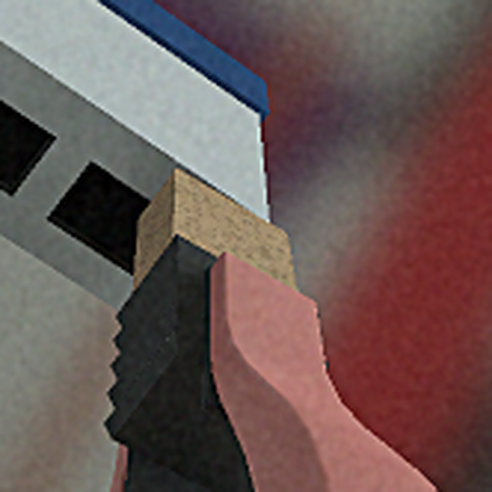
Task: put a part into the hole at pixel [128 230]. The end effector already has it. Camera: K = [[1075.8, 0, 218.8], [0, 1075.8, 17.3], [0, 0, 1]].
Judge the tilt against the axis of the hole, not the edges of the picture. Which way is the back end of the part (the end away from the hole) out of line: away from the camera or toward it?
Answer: Away from the camera
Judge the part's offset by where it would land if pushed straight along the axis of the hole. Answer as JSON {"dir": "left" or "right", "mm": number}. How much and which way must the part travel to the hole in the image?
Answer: {"dir": "left", "mm": 14}
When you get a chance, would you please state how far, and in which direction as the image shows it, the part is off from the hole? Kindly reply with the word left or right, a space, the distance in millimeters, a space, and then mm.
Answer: right 14 mm
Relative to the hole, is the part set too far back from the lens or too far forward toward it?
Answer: Too far forward toward the lens, 3 mm.
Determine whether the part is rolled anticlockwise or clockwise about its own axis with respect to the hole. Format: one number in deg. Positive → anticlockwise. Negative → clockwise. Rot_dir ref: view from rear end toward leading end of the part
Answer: 3
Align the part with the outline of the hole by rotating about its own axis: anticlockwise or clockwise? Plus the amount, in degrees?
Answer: clockwise, 3 deg
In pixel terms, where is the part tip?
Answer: (213, 223)
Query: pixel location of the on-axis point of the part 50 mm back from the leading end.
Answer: (222, 429)
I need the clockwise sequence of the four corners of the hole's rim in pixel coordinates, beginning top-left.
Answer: (92, 168), (203, 242), (163, 290), (53, 218)
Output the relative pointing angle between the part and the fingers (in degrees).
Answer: 3 deg
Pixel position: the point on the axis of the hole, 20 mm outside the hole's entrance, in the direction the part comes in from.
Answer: (117, 293)
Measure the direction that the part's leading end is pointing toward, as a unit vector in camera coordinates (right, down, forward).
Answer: [-0.03, -0.32, 0.95]
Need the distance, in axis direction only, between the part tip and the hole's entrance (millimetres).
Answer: 1 mm
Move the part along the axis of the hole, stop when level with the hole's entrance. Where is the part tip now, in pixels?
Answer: (213, 220)
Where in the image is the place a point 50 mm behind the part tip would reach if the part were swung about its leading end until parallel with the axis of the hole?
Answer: (211, 415)
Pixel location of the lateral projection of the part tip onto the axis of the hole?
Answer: (128, 233)
